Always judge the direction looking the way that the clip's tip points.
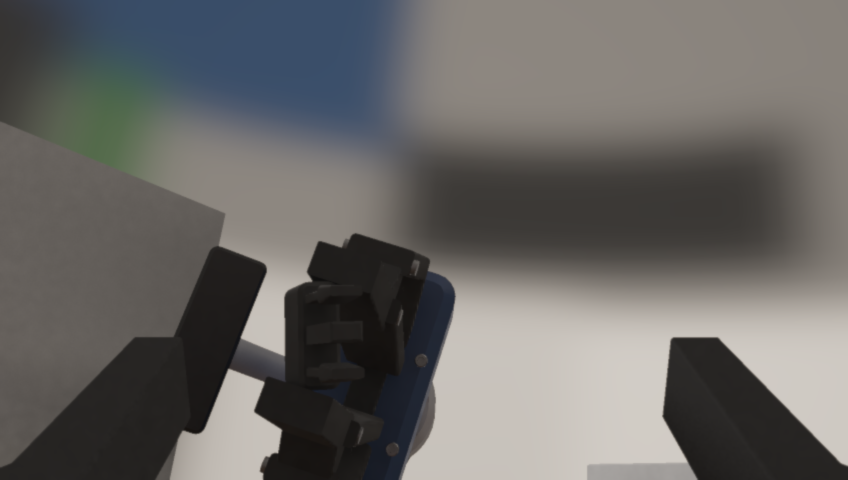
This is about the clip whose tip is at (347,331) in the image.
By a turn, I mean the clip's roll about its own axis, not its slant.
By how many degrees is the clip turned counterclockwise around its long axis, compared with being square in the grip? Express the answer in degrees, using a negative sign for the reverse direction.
-22
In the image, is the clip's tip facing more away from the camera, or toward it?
toward
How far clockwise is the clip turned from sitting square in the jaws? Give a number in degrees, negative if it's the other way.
+22
